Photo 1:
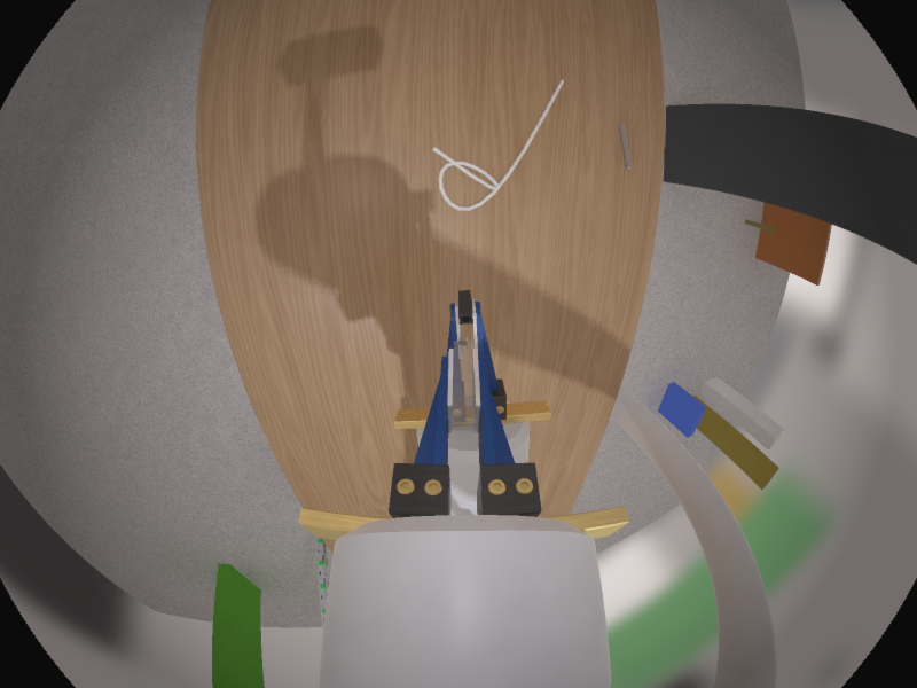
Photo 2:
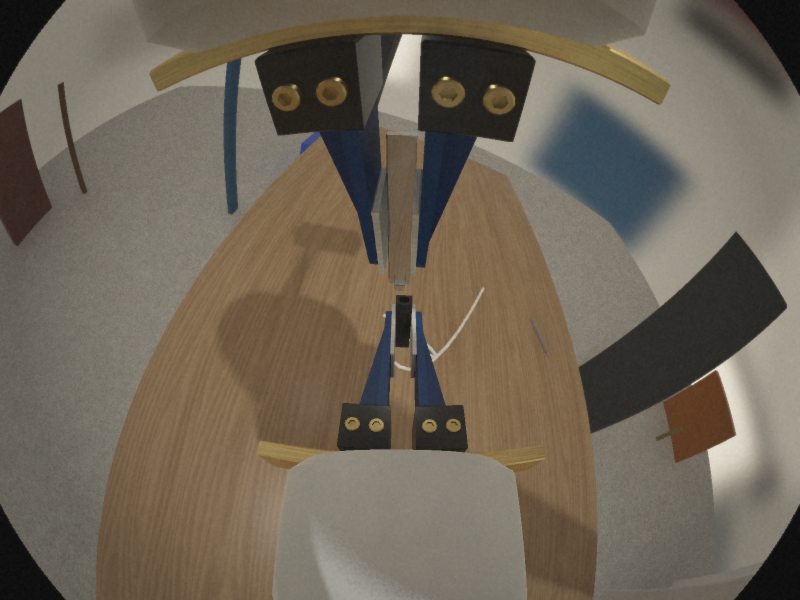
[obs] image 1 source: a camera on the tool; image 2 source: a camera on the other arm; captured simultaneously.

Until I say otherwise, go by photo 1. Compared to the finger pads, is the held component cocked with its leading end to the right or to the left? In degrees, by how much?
0°
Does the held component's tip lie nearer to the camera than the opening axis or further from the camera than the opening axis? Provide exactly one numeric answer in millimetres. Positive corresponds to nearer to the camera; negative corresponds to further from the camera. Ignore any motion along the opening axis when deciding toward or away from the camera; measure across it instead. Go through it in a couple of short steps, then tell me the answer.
Photo 1: leading end at (462,339), opening at (465,319)
Photo 2: leading end at (399,288), opening at (404,299)
Let g be the gap along the axis, d the offset away from photo 1's camera, and s the offset to the right in photo 1
s ≈ -2.0 mm
In photo 1 it looks 9.9 mm out along the axis: 0.41 g + 0.91 d + 0.01 s = 9.9
In photo 2 it looks 4.4 mm out along the axis: 0.64 g - 0.77 d - 0.01 s = 4.4
Solving: g = 12.9 mm, d = 5.1 mm
Answer: -5.1
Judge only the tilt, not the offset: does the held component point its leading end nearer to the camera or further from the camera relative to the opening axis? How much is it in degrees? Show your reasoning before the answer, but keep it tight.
Leading end at (462,339)
50 mm back along its center line: (464,403)
If it were straight, that would be at (464,403)
The difference has a component of 0.0 px nearer to the camera
At about 2.14 px/mm, that's 0.0 / 2.14 = 0.0 mm
Its rear end leans asin(0.0 / 50) = 0° that way
Answer: 0°
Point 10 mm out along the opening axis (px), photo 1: (466,327)
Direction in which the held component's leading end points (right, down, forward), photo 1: [0.00, -0.48, 0.88]
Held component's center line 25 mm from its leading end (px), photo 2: (400,239)
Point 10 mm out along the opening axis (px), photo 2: (404,284)
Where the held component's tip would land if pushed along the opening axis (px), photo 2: (399,308)
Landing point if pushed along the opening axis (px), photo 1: (462,328)
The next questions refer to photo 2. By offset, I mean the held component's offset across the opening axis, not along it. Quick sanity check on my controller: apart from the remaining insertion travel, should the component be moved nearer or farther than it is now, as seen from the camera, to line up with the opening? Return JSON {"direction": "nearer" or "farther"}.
{"direction": "farther"}
